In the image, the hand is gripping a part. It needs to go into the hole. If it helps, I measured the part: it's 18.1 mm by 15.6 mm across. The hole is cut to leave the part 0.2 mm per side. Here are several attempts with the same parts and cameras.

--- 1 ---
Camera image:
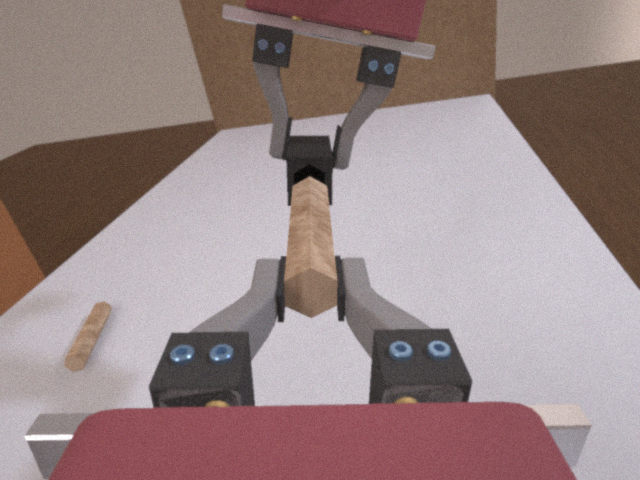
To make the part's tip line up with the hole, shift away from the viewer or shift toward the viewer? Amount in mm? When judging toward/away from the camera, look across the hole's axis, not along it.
0 mm

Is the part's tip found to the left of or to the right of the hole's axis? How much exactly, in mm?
0 mm
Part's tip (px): [309, 195]
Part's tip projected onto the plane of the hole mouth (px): [309, 182]

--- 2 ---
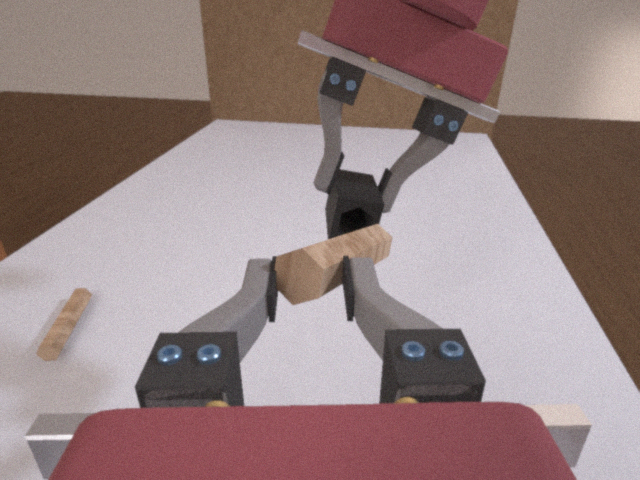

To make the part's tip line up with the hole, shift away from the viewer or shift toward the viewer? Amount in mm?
5 mm toward

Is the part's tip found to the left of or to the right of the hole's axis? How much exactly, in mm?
6 mm right
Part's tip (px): [374, 242]
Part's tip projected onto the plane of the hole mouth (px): [370, 229]

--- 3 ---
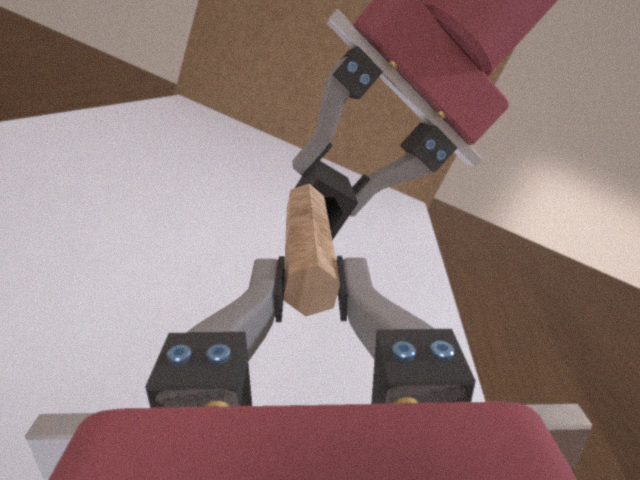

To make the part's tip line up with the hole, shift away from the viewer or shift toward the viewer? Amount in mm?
7 mm away

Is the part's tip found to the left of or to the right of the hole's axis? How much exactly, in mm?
8 mm left
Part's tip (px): [305, 202]
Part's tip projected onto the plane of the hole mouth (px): [304, 200]

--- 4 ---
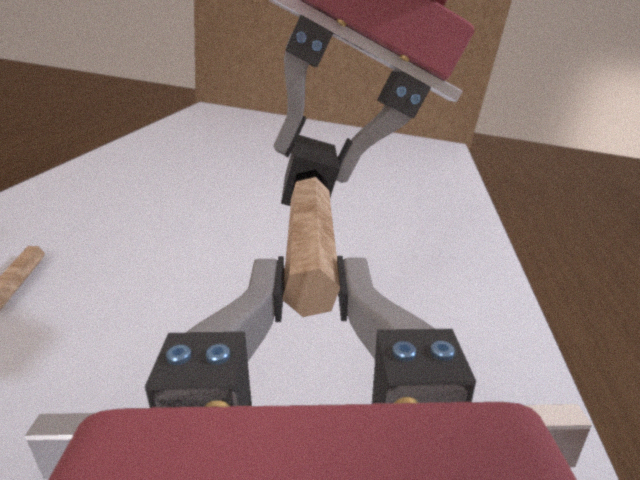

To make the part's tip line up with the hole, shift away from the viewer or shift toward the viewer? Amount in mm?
0 mm

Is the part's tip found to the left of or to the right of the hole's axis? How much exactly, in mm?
0 mm
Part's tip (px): [309, 195]
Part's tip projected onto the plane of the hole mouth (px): [309, 186]

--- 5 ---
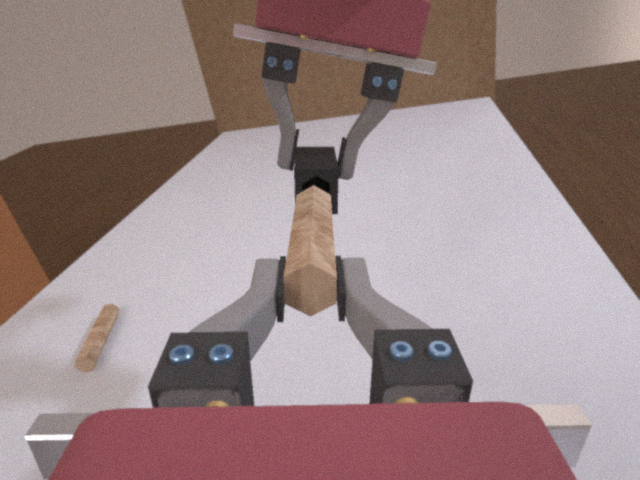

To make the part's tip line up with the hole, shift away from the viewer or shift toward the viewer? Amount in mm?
4 mm away

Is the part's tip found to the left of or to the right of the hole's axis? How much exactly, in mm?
2 mm left
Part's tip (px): [313, 204]
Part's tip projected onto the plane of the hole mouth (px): [313, 185]
